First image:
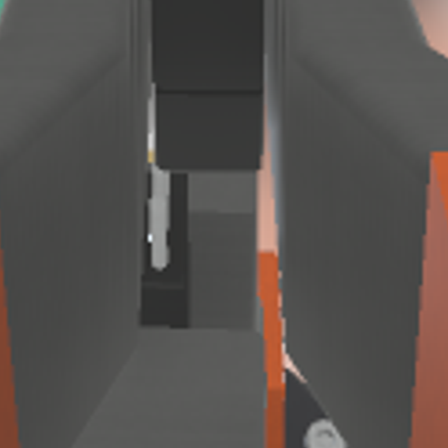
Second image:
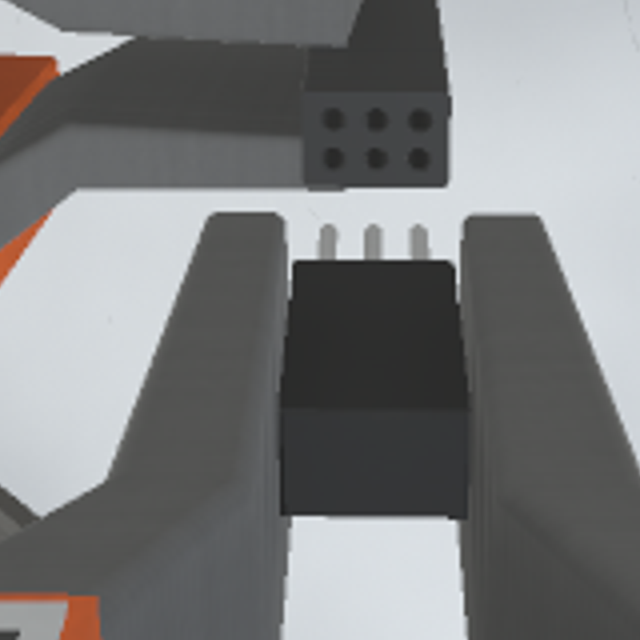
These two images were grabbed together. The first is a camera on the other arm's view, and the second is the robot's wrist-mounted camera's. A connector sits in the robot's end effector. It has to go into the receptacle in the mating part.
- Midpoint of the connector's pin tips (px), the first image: (139, 167)
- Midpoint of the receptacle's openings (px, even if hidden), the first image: (208, 109)
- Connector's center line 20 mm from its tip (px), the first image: (146, 310)
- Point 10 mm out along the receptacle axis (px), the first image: (209, 188)
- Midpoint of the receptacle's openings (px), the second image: (375, 140)
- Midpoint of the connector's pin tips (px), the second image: (373, 251)
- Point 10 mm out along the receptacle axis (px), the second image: (375, 199)
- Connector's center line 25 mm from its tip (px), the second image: (373, 466)
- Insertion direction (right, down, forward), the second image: [0.05, -0.35, 0.93]
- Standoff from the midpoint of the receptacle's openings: 7.2 mm
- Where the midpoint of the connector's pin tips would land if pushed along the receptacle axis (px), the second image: (373, 207)
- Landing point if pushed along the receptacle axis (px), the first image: (136, 109)
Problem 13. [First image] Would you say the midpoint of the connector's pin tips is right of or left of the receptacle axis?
Left
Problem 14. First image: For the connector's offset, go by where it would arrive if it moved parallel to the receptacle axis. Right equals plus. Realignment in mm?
6.2 mm
